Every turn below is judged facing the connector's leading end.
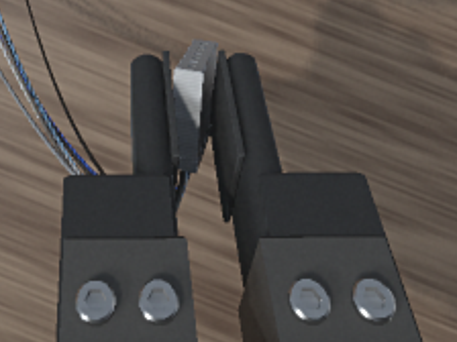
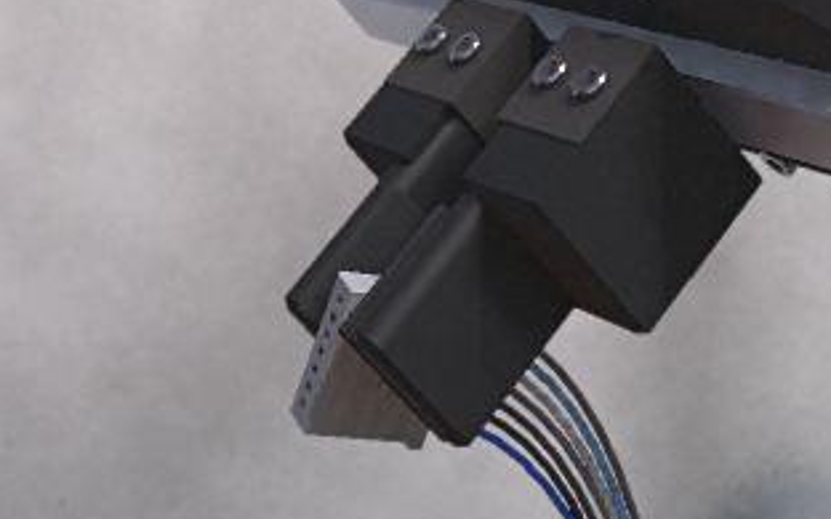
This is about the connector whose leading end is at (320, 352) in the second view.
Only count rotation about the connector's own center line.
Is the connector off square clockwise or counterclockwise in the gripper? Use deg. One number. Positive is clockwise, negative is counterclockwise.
17.0
